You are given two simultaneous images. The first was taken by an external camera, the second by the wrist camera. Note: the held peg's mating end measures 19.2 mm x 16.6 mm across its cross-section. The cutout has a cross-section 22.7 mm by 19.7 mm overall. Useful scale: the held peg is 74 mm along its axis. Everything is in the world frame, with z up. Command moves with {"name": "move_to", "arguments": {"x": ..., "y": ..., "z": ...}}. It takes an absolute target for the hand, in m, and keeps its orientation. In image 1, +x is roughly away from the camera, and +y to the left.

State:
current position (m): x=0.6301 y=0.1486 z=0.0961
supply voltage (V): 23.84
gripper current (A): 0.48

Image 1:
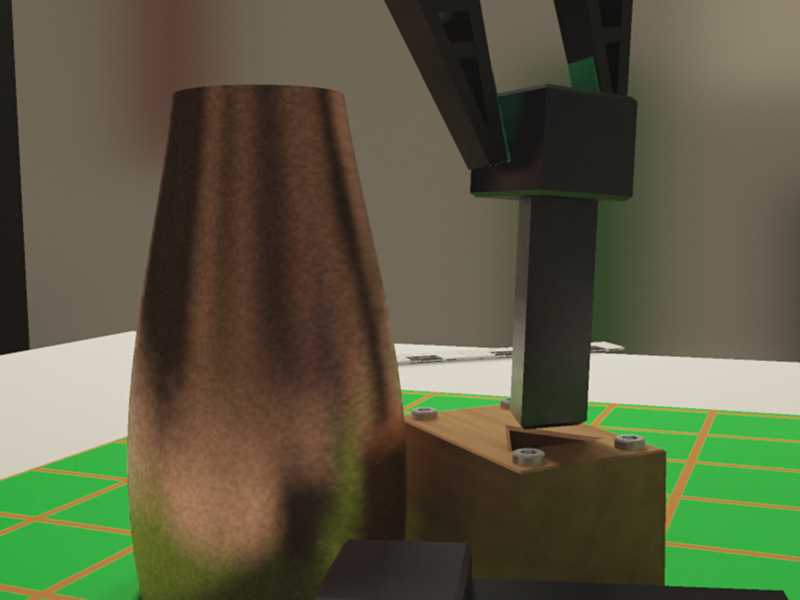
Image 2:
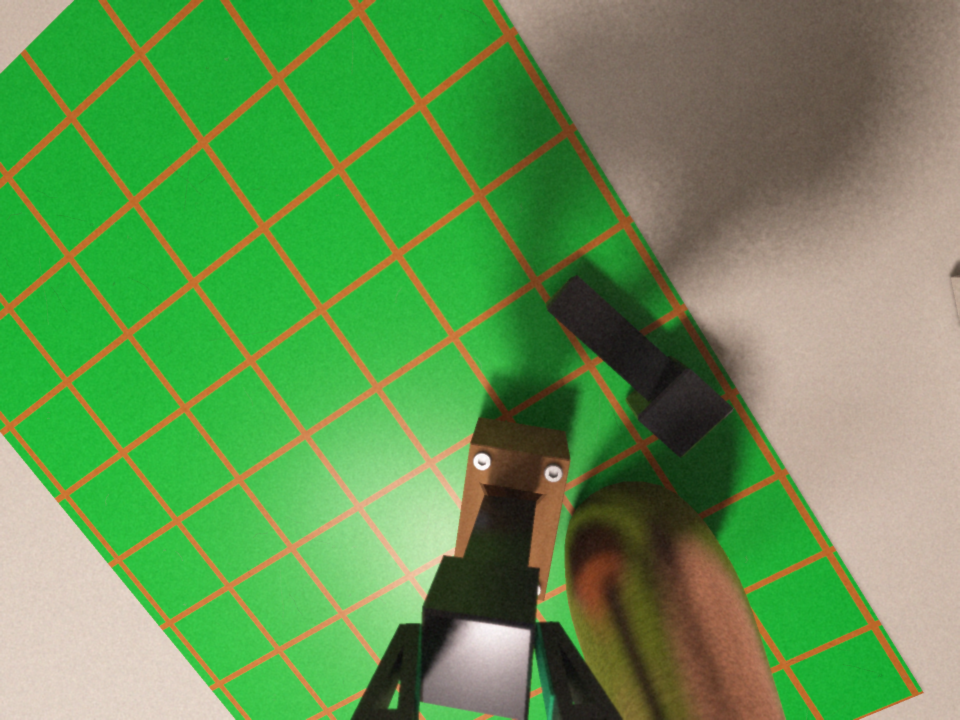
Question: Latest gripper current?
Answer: 0.48 A
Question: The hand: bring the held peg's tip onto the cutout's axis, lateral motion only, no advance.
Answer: {"name": "move_to", "arguments": {"x": 0.6300, "y": 0.1485, "z": 0.0961}}
